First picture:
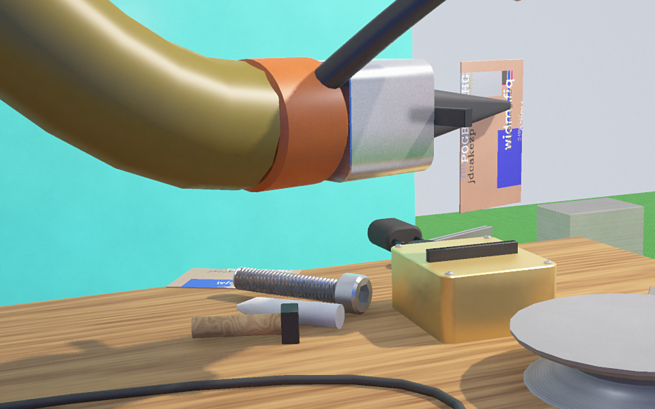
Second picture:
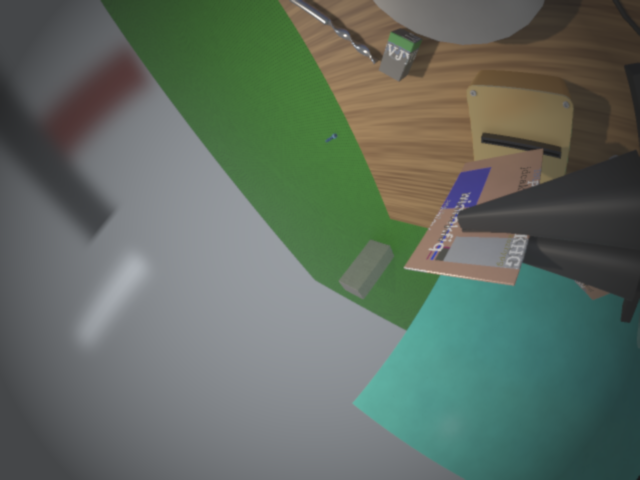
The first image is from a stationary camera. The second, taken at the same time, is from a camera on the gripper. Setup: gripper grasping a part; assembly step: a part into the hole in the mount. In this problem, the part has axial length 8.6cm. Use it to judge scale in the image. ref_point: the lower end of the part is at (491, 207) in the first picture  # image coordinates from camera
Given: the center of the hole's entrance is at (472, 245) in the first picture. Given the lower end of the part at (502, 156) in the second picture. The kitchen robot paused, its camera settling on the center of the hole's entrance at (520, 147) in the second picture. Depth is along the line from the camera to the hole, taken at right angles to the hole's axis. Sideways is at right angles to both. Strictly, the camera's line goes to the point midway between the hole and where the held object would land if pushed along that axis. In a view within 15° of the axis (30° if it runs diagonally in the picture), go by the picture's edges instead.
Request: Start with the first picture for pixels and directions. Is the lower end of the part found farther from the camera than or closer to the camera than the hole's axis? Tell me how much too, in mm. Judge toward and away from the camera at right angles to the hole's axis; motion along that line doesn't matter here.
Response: Closer, 0.1 mm
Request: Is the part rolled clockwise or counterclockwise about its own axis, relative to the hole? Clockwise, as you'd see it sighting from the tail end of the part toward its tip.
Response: Counterclockwise
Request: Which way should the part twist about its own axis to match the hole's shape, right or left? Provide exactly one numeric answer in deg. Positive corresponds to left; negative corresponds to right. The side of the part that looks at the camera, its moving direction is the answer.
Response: +23
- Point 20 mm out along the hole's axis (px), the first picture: (472, 212)
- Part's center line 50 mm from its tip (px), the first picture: (492, 122)
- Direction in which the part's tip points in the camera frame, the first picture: [0.02, 0.99, 0.17]
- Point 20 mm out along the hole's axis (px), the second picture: (517, 163)
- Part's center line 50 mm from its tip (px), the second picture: (481, 213)
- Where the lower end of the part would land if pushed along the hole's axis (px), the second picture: (507, 138)
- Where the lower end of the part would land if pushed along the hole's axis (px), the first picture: (491, 245)
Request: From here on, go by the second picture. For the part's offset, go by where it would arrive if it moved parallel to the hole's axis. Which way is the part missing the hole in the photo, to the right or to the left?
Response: It's missing it to the left.
